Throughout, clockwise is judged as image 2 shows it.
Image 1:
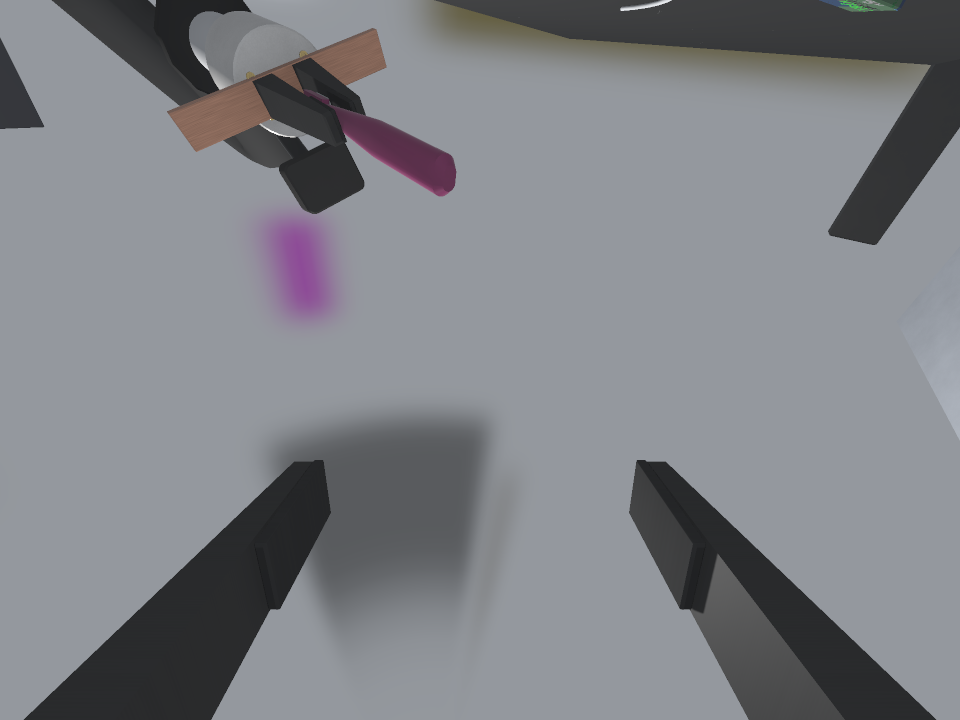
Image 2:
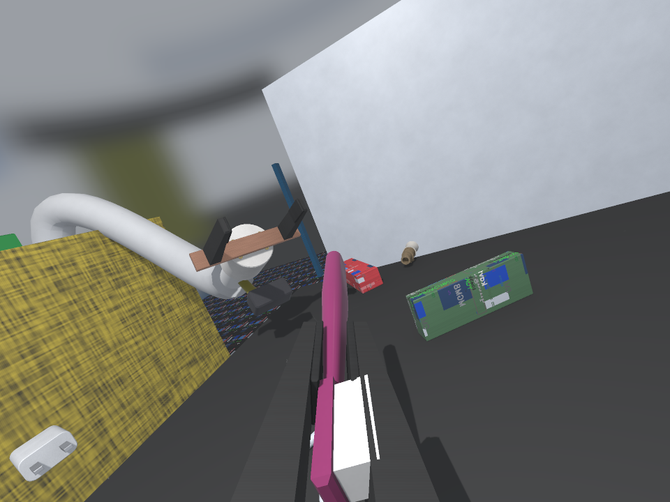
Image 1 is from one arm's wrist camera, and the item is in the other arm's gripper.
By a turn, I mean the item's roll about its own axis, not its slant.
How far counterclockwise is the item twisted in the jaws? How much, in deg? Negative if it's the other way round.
+21
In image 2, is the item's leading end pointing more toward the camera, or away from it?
away
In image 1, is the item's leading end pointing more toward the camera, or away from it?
toward
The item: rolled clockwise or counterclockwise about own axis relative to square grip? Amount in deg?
21° counterclockwise
